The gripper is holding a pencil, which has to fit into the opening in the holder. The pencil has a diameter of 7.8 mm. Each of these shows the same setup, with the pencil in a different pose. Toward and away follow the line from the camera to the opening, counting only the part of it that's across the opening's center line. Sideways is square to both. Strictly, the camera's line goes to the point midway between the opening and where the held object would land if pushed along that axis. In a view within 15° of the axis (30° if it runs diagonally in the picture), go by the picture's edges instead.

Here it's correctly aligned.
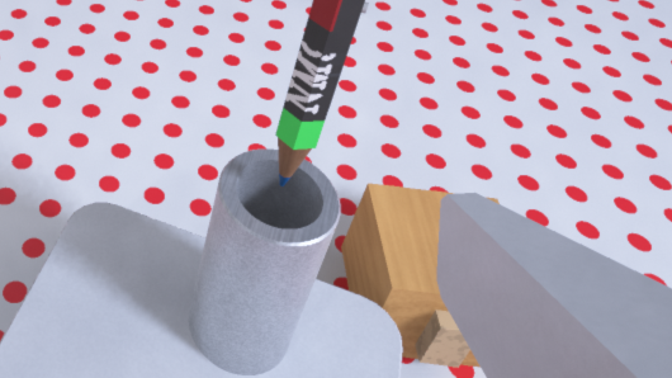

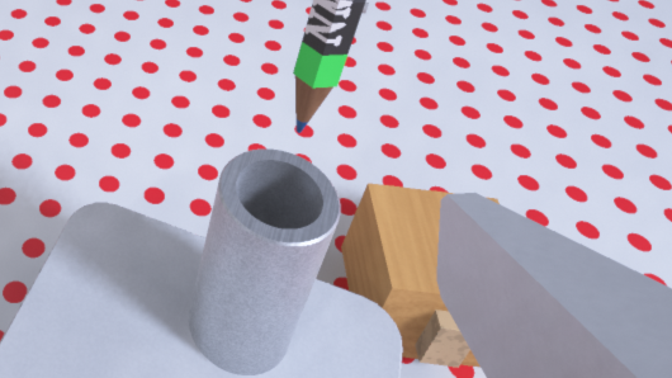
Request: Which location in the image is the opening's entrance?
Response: [279, 192]

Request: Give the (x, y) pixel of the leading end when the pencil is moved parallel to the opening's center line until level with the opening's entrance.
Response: [278, 196]

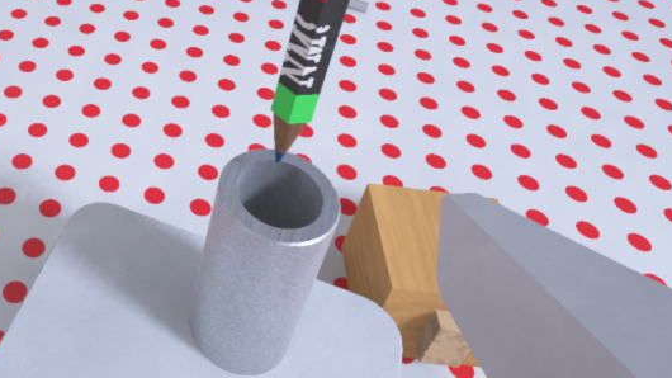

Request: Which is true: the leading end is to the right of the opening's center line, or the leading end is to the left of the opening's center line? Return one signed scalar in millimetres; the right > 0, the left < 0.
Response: -1.9

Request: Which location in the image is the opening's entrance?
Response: [279, 192]

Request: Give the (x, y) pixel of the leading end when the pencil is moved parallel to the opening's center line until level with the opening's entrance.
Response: [272, 179]

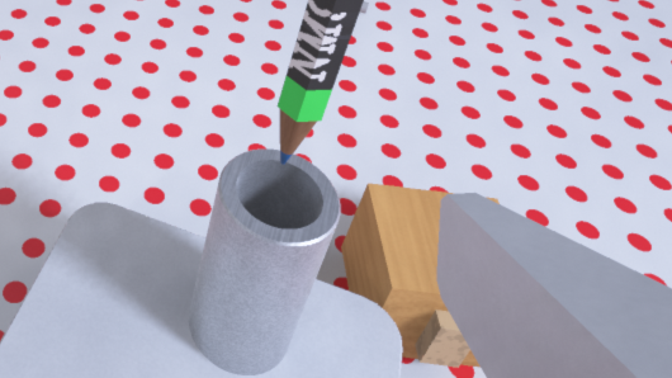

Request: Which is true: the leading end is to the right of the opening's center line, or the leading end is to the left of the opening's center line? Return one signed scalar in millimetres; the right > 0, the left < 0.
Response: -0.9

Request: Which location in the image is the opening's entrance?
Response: [279, 192]

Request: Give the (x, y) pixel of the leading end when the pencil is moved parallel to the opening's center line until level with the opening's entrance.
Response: [267, 214]

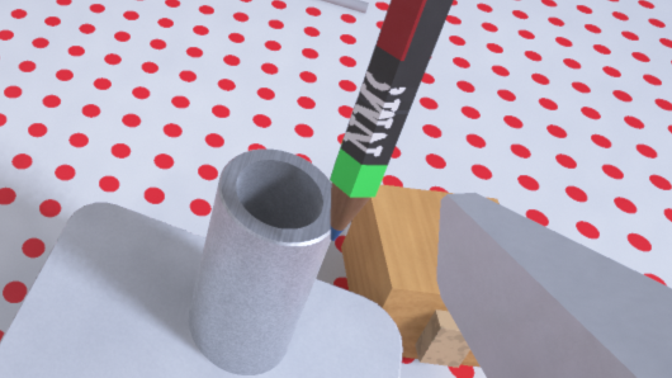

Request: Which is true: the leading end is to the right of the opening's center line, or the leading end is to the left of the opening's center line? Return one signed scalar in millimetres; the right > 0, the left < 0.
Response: +10.5

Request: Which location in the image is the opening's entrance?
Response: [279, 192]

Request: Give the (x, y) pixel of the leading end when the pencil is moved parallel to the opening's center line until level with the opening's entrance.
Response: [323, 260]

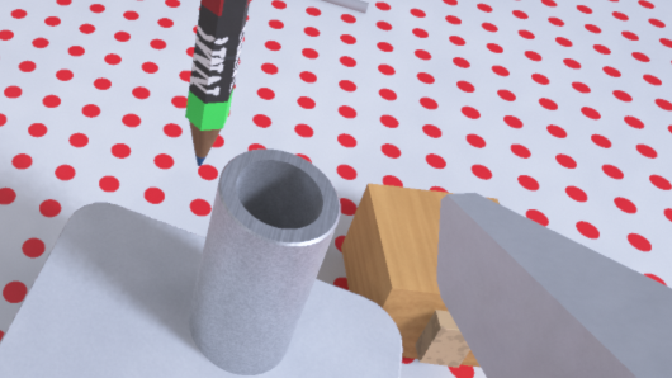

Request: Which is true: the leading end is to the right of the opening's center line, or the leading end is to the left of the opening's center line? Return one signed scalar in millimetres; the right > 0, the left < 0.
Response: -15.0

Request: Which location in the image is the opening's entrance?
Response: [279, 192]

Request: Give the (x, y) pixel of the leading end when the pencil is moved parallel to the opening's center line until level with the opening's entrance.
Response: [198, 167]

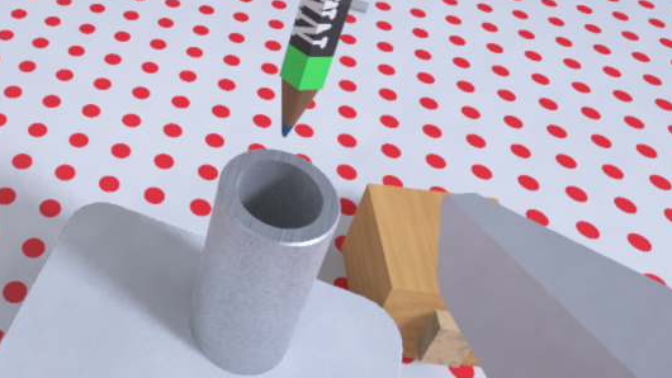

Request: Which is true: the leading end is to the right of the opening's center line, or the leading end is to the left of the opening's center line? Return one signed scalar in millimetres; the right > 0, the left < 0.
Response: -2.0

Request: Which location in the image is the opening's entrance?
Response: [279, 192]

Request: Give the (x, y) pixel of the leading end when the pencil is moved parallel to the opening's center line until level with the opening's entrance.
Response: [267, 194]

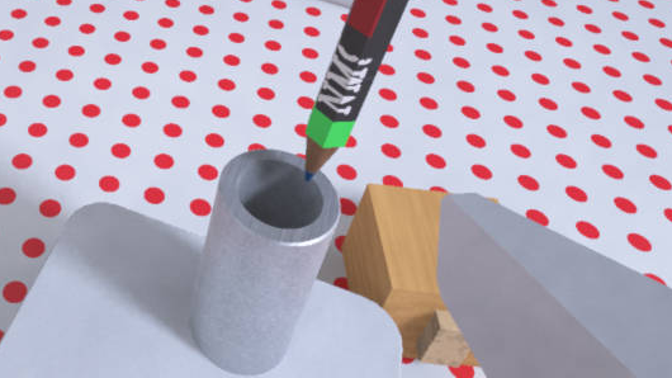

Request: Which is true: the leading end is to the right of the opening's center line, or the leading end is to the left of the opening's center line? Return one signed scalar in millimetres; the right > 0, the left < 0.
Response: +3.8

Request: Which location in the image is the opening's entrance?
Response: [279, 192]

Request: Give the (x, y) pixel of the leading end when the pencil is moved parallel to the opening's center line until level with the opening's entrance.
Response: [306, 180]
